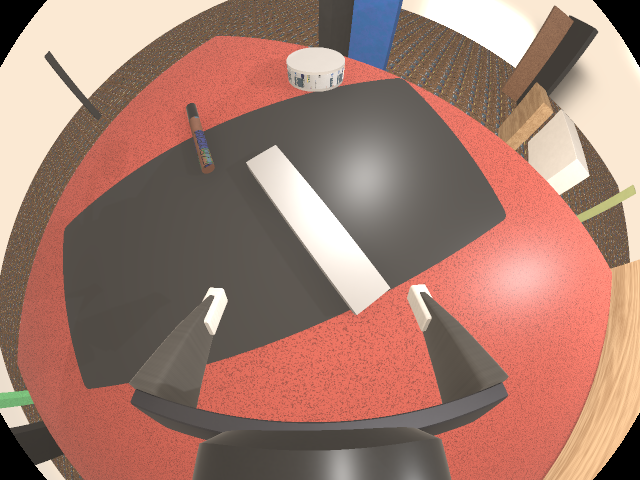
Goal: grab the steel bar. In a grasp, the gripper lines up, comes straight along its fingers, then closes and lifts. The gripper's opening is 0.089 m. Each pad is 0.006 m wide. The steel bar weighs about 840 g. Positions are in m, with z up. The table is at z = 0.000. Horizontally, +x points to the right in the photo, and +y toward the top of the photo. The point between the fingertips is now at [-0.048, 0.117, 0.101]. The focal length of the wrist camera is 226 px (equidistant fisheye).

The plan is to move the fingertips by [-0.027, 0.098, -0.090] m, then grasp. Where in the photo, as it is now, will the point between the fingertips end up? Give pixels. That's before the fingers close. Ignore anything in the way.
[290, 195]

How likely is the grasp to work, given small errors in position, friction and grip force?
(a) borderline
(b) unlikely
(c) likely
b
